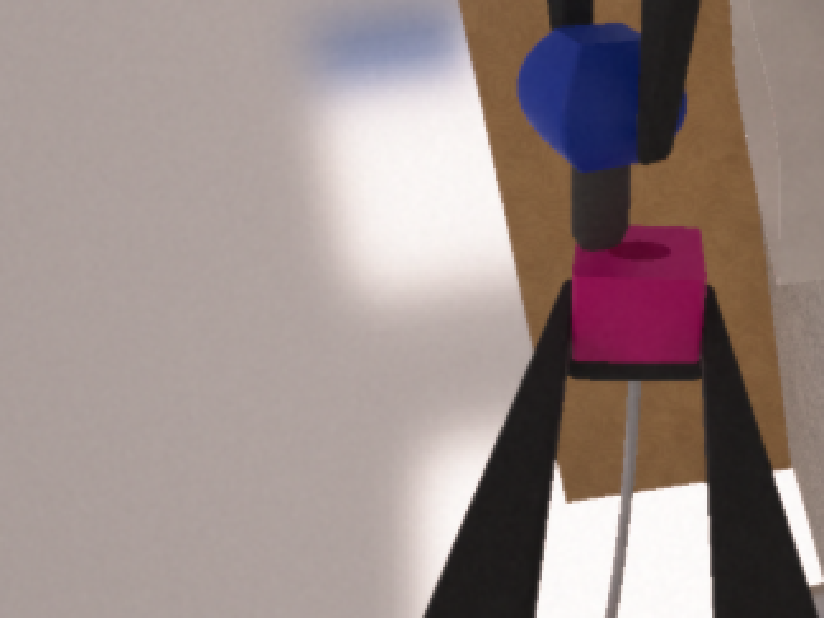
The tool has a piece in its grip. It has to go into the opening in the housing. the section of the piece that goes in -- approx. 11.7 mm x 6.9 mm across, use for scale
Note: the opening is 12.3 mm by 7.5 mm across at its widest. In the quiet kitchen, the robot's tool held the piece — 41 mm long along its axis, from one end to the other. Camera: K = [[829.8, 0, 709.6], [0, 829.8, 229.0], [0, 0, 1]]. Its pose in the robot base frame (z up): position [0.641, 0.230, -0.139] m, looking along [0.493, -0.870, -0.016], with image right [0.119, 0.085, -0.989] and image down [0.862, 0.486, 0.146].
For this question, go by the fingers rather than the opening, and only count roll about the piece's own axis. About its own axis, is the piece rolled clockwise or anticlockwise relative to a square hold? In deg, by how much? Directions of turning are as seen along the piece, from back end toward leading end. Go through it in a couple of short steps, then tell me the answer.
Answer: Across its leading end, its midline runs from [580, 248] to [620, 239]
Square in the fingers, that would run from [582, 249] to [618, 237]
So it's rolled about 9° clockwise
=> 9° clockwise

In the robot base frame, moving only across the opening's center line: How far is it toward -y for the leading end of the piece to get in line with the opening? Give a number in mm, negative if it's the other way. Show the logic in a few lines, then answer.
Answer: Move to the right ≈ 7.5 mm, along [0.19, 0.00, -0.98]
Move further from the camera ≈ 0.4 mm, along [0.00, -1.00, 0.00]
y: 7.5 × 0.0 + 0.4 × -1.0 = -0.4 mm
=> 0.4

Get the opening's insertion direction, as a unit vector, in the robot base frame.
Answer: [0.98, 0.00, 0.19]

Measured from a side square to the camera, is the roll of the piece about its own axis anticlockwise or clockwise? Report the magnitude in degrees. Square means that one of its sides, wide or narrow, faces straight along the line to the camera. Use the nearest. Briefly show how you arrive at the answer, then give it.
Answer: Across its leading end, its midline runs from [580, 248] to [620, 239]
Square to the camera, that would run from [578, 243] to [622, 243]
So it's rolled about 26° anticlockwise
=> 26° anticlockwise

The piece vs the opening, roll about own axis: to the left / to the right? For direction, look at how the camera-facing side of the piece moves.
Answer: right

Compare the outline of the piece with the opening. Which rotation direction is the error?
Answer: Counterclockwise

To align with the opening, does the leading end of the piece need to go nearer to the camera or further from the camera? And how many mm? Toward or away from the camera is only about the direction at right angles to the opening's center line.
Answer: 0.4 mm further

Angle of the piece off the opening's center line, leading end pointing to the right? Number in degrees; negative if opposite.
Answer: 0

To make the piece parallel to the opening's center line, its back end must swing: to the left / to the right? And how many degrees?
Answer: 0°
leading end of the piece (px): [600, 243]
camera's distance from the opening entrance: 16.1 cm
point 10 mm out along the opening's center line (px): [641, 204]
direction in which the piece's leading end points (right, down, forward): [-0.07, 0.88, 0.47]
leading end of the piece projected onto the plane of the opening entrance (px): [600, 250]
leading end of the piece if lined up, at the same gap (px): [640, 243]
